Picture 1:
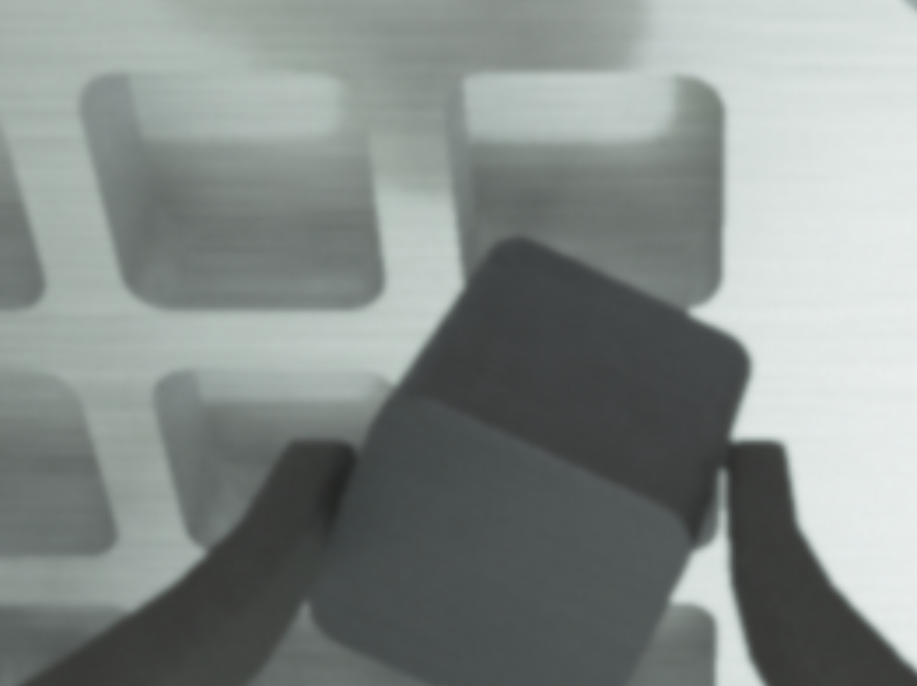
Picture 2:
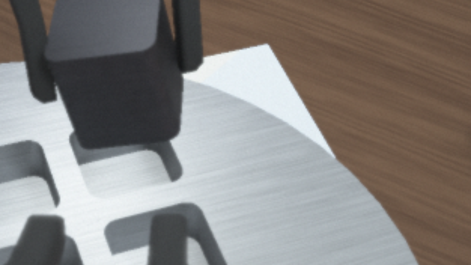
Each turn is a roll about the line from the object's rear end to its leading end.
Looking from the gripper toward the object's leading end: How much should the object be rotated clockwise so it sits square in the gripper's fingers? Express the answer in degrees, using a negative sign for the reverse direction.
-23
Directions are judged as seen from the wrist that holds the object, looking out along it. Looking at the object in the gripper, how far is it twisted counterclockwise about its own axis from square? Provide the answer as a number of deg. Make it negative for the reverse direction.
-23
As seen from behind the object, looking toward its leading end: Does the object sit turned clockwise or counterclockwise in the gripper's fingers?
clockwise
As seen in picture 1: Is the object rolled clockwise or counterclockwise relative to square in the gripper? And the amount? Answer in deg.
23° clockwise
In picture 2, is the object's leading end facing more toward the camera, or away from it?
away
